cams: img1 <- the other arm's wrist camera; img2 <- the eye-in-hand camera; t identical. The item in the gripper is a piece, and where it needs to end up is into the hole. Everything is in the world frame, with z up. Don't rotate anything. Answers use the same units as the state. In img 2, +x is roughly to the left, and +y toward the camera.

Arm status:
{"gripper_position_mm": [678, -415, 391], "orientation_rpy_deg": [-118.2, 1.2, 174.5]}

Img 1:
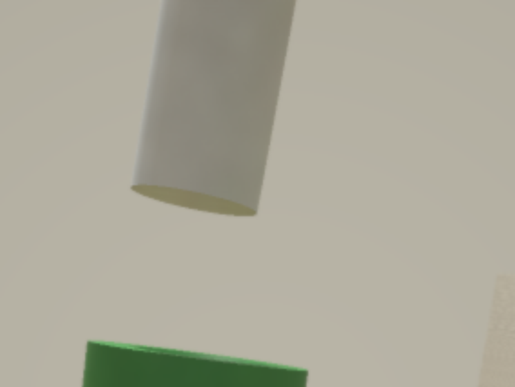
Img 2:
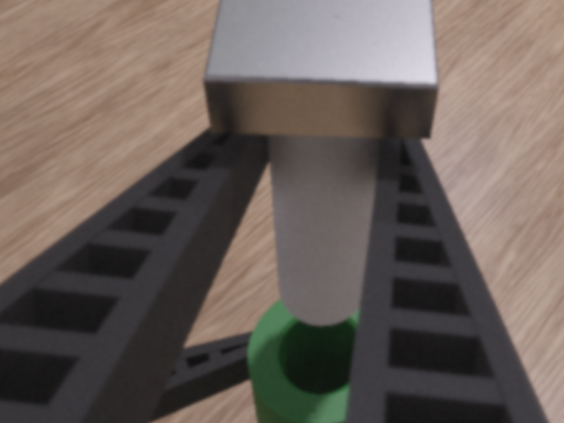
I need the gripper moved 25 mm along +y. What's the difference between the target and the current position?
[0, 25, 0]
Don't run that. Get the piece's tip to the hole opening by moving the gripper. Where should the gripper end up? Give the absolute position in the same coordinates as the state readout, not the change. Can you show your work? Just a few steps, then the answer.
Now at [678, -415, 391]
Move by [0, 4, -22]
x: 678 + 0 = 678
y: -415 + 4 = -411
z: 391 - 22 = 369
Answer: [678, -411, 369]
